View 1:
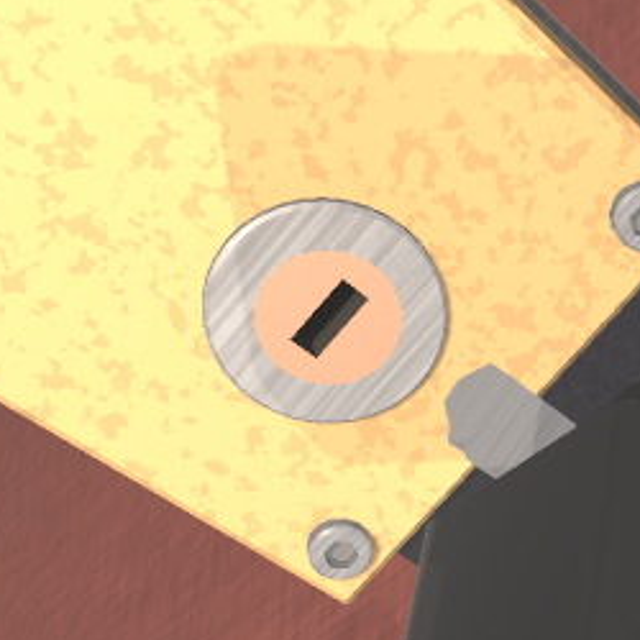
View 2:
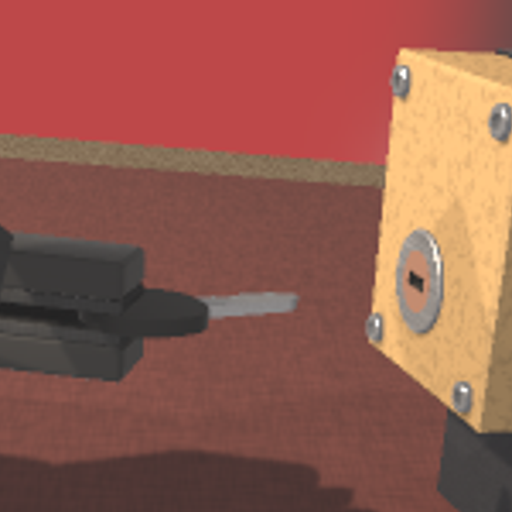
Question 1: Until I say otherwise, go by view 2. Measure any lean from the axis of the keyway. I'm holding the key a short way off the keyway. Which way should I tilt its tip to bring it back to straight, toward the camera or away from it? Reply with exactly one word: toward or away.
toward

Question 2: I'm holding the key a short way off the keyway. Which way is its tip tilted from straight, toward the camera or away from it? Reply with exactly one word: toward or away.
away

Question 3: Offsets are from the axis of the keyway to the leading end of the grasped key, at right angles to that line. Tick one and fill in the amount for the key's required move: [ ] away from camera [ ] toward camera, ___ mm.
Away from camera, 9 mm

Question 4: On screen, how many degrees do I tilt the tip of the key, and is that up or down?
3°, down

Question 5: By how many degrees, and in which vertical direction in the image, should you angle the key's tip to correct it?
3° down

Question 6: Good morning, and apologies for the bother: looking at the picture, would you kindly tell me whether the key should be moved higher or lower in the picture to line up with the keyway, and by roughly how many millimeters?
Higher, by 3 mm

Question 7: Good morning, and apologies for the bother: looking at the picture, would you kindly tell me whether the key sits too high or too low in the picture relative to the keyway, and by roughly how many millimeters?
Too low, by 3 mm

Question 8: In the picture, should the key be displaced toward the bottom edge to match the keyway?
No
